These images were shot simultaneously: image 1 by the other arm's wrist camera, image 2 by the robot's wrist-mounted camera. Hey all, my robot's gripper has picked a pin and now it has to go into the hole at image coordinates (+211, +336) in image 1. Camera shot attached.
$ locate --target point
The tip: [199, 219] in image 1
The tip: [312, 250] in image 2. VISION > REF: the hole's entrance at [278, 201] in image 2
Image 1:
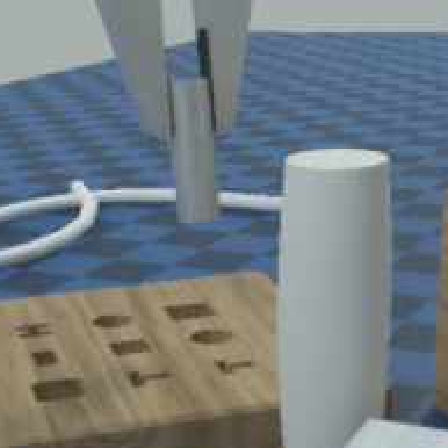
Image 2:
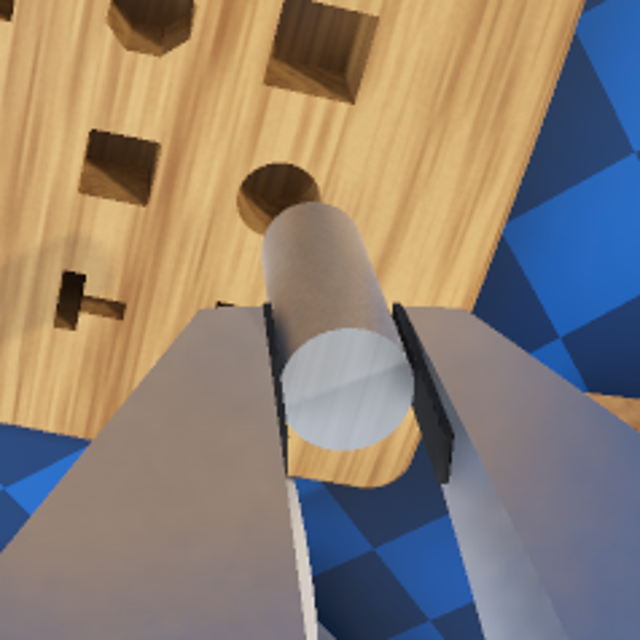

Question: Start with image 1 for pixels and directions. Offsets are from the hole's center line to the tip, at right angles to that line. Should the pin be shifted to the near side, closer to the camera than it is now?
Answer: Yes
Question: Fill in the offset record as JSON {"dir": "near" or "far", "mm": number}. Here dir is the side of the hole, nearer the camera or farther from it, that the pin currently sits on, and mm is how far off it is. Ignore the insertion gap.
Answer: {"dir": "far", "mm": 7.9}
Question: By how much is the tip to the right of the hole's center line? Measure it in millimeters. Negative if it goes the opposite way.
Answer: -2.0
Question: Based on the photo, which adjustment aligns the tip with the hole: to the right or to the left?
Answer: right
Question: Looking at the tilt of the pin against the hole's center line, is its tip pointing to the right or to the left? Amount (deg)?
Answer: 4.1° right
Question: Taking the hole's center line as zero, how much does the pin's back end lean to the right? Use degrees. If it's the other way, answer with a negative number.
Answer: -4.1
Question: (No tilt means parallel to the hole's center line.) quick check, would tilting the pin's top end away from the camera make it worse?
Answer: yes
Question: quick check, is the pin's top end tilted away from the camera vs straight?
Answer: yes
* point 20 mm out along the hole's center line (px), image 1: [209, 259]
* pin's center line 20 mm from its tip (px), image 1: [191, 136]
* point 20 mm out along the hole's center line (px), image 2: [286, 278]
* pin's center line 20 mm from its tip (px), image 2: [331, 325]
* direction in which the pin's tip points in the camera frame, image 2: [0.01, -0.35, 0.94]
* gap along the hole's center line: 27.8 mm
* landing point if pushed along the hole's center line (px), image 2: [296, 144]
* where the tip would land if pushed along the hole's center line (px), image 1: [203, 326]
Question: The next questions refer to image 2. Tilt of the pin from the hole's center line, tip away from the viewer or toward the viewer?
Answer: away
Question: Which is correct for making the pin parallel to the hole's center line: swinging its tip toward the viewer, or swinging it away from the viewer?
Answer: toward
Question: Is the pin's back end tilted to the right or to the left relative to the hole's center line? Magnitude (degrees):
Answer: 1.7° right
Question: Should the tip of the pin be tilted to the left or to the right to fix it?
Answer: The tip should be tilted to the right.
